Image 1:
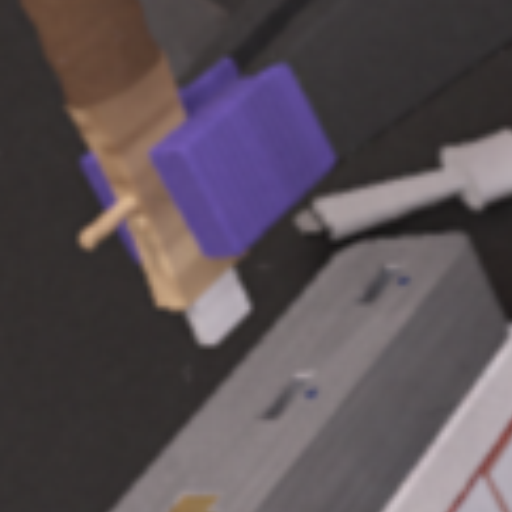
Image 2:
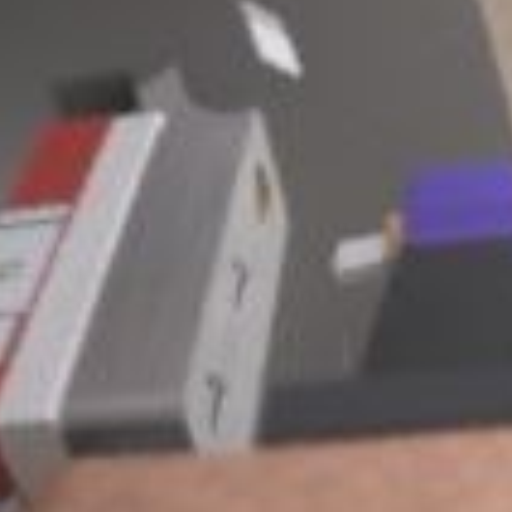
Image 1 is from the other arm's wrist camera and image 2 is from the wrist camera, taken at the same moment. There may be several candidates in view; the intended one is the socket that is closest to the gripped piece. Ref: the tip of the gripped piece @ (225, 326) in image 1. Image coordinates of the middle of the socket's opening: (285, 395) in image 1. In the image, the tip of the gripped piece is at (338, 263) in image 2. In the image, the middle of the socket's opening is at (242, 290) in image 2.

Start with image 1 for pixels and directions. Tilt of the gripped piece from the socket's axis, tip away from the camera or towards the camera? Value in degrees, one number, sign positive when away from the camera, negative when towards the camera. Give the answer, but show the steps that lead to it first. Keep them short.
Tip at (225, 326)
30 mm back along its center line: (145, 146)
If it were straight, that would be at (132, 147)
The difference has a component of 4.7 px towards the camera
At about 2.32 px/mm, that's 4.7 / 2.32 = 2.0 mm
Its back end leans asin(2.0 / 30) = 4° that way, so its tip points away from the camera
So: 4

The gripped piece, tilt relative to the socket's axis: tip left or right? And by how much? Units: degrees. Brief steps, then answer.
Tip at (225, 326)
30 mm back along its center line: (145, 146)
If it were straight, that would be at (132, 147)
The difference has a component of 12.2 px right
At about 7.47 px/mm, that's 12.2 / 7.47 = 1.6 mm
Its back end leans asin(1.6 / 30) = 3° that way, so its tip points left
So: Left, 3°

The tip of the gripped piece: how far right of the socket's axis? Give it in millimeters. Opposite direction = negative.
-3.0

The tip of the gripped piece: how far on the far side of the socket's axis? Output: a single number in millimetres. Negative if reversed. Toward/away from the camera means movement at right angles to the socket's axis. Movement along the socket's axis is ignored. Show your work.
Image 1: tip at (225, 326), socket at (285, 395)
Image 2: tip at (338, 263), socket at (242, 290)
Let g be the gap along the axis, d the offset away from image 1's camera, and s the offset to the right in image 1
s ≈ -3.0 mm
In image 1 it looks 12.4 mm out along the axis: 0.89 g + 0.45 d = 12.4
In image 2 it looks -2.3 mm across the axis (down is positive): 0.99 d - 0.14 s = -2.3
Solving: g = 15.3 mm, d = -2.7 mm
So: -2.7
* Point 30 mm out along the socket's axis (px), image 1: (197, 223)
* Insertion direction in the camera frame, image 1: [0.40, 0.85, 0.33]
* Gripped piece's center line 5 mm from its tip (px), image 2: (369, 257)
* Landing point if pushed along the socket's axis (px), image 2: (245, 275)
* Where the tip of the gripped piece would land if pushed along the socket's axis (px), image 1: (270, 412)

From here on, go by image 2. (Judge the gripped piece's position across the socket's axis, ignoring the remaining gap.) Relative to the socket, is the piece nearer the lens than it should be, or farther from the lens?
Farther
